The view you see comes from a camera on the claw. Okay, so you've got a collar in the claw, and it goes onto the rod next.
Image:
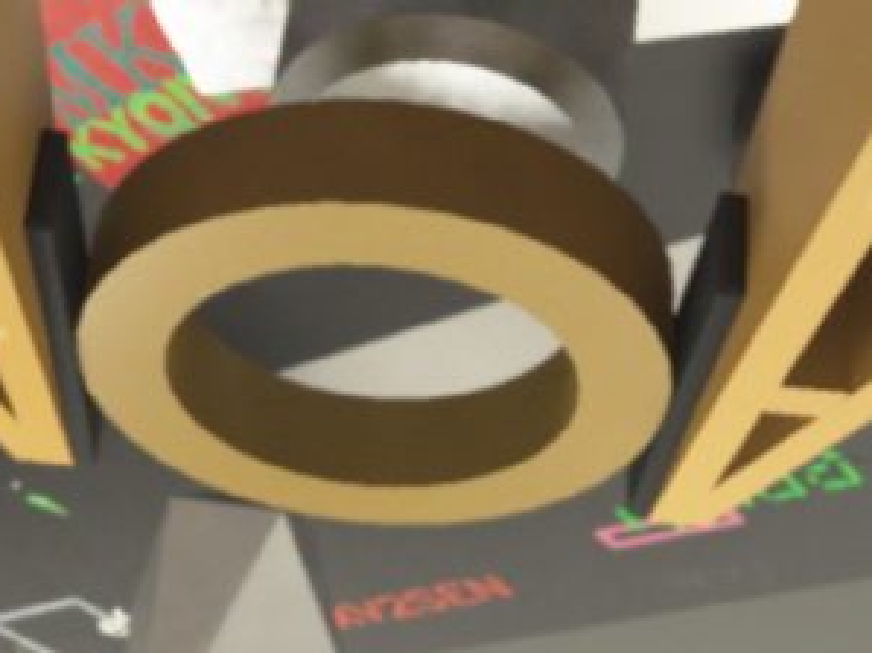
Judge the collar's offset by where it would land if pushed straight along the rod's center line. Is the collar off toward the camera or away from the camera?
toward the camera
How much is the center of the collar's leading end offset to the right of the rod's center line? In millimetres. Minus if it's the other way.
-2.7
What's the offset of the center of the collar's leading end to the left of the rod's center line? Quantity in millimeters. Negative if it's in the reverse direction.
2.7
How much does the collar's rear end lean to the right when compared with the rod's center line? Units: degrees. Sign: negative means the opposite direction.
2.7
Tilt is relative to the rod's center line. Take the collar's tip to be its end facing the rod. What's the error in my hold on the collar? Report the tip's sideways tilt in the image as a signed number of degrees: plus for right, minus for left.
-2.7°
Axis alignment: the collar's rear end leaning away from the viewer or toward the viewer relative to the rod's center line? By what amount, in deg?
0.4° toward
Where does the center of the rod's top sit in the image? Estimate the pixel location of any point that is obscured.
(439, 167)
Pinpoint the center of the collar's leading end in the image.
(380, 291)
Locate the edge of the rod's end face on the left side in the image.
(291, 145)
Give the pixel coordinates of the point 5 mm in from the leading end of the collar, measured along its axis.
(373, 356)
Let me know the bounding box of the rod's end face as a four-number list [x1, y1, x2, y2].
[291, 62, 590, 257]
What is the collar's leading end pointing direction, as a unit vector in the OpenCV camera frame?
[0.10, -0.94, 0.34]
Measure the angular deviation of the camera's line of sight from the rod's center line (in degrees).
52.5
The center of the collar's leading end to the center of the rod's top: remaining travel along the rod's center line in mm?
11.8 mm
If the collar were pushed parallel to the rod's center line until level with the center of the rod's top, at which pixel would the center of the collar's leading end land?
(402, 145)
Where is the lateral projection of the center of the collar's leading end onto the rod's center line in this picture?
(418, 312)
